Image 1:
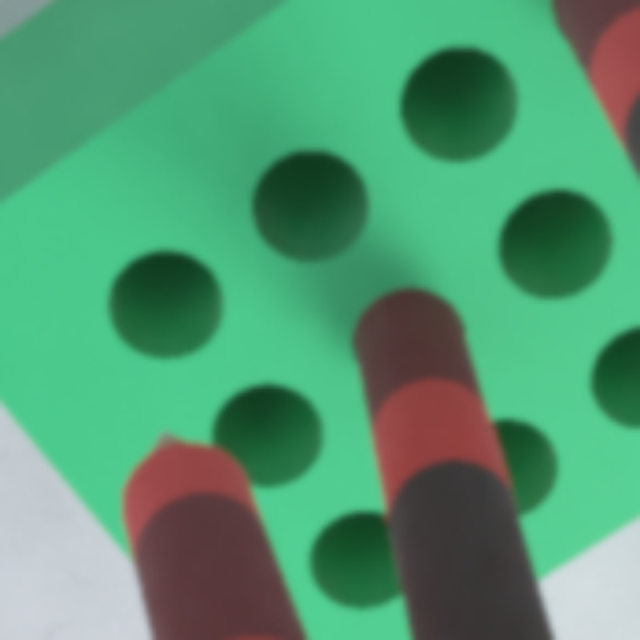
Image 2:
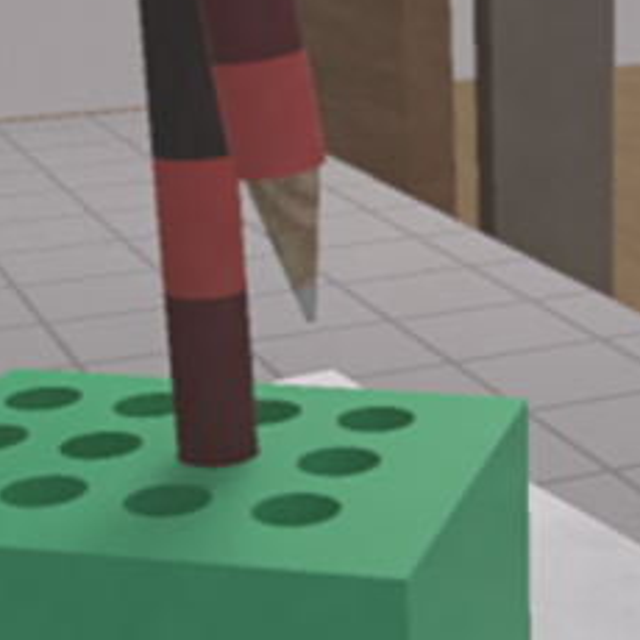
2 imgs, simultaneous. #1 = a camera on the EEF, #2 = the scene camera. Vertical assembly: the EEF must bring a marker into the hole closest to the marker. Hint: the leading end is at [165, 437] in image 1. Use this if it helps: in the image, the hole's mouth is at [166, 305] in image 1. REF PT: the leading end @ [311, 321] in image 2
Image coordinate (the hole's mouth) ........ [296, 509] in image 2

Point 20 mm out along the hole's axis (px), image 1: [168, 379]
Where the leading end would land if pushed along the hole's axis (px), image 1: [163, 340]
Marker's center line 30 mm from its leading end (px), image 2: [264, 88]
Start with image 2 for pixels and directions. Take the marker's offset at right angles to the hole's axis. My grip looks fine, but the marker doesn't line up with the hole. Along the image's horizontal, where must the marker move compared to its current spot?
To the left of it.
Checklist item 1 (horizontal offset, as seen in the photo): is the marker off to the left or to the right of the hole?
Right
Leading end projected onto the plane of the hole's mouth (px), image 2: [321, 502]
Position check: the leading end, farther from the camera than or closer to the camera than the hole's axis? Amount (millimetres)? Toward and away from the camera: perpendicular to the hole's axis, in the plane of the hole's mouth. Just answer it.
Farther, 2 mm
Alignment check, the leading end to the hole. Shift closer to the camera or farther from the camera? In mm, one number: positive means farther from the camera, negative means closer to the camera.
-2
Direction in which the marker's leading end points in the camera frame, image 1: [-0.15, -0.37, 0.92]
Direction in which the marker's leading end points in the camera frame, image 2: [0.15, 0.92, 0.35]
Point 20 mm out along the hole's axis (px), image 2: [287, 364]
